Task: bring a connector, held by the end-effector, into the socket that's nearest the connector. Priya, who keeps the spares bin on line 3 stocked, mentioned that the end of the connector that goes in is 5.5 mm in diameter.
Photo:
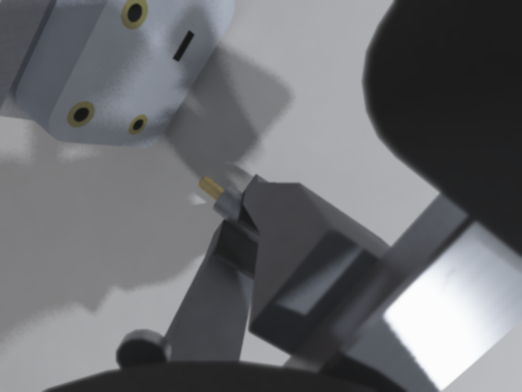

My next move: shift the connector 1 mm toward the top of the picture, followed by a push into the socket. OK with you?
No. Swing the connector's rear end 3° to the near side, pivoting on its leading end. Then make that move, and slide it straight in.
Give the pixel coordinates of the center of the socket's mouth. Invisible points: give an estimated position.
[138, 124]
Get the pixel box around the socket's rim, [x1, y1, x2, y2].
[132, 118, 143, 130]
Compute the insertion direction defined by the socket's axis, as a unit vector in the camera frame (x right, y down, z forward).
[-0.77, -0.62, 0.15]
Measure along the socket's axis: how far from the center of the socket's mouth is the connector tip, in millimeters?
36 mm
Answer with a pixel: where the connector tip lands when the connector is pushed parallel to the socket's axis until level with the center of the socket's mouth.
[136, 127]
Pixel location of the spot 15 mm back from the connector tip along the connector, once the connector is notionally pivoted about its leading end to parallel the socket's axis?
[230, 203]
